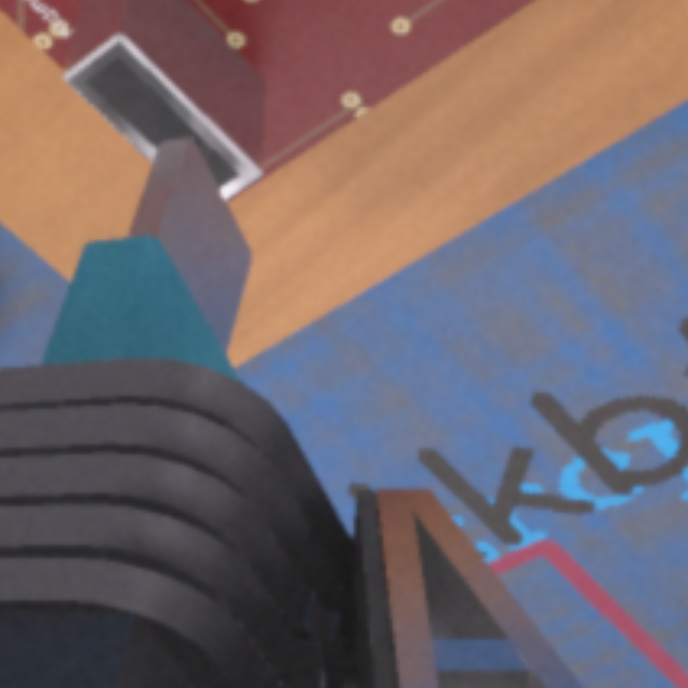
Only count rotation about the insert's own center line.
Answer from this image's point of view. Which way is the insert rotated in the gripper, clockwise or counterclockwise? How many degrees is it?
counterclockwise, 22°
